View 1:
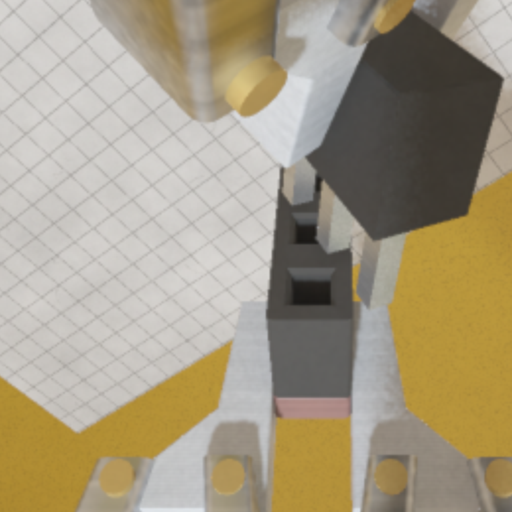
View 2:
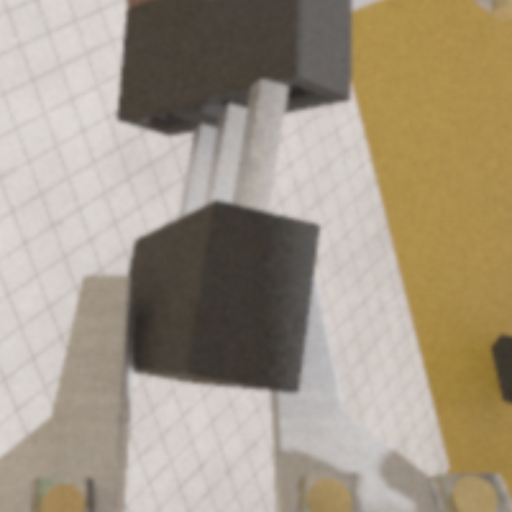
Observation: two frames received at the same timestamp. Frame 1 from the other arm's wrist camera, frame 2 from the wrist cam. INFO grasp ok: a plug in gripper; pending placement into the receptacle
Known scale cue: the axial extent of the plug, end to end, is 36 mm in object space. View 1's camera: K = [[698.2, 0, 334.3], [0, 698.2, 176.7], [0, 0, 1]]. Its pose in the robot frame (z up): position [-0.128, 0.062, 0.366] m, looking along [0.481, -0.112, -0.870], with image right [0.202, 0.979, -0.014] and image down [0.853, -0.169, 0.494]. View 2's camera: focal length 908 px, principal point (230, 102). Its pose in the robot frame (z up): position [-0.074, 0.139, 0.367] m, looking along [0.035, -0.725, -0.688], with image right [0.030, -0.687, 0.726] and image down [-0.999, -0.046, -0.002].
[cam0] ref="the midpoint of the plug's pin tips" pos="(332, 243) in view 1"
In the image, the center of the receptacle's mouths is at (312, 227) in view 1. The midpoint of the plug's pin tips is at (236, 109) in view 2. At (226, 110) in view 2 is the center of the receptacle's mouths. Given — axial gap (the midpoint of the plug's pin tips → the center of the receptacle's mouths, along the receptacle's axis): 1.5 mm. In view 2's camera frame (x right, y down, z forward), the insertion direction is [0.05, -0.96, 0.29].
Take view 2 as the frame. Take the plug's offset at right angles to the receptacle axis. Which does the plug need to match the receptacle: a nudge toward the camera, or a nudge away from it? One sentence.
It needs a nudge away from the camera.

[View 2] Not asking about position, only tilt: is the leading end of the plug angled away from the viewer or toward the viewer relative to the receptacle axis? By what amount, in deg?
2° away

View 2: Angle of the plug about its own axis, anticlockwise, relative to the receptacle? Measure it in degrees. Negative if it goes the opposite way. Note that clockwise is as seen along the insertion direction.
28

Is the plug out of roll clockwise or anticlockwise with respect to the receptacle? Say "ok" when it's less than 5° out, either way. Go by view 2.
Anticlockwise

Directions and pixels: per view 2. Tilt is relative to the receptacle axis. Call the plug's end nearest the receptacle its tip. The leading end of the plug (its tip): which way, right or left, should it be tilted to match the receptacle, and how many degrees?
Left, 6°

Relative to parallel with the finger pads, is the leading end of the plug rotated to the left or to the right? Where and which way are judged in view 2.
Right

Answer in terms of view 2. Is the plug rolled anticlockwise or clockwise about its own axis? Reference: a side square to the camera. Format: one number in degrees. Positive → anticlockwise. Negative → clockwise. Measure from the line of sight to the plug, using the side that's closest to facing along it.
-17

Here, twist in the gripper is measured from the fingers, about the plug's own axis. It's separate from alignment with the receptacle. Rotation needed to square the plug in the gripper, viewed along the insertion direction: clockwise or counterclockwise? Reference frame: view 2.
Counterclockwise
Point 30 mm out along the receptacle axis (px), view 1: (308, 54)
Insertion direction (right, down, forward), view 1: [0.00, 0.78, 0.63]
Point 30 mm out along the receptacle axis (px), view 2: (215, 325)
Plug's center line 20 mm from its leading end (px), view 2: (212, 254)
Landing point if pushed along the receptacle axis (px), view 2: (237, 99)
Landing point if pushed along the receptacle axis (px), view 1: (332, 250)

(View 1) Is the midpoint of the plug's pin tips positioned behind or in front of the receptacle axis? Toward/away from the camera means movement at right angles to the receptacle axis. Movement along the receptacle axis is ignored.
In front

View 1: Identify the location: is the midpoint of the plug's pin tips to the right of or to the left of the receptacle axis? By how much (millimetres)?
2.9 mm right
